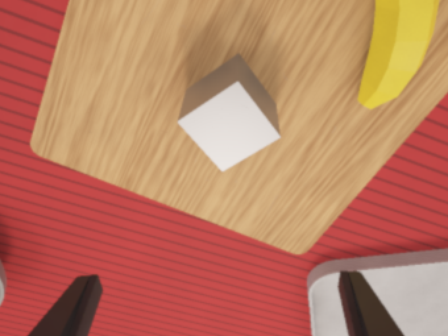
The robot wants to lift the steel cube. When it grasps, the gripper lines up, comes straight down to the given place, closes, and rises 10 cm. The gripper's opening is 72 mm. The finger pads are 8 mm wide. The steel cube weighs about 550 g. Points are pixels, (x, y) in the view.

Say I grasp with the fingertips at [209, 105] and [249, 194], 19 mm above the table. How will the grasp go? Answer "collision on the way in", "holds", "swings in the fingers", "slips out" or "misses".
collision on the way in
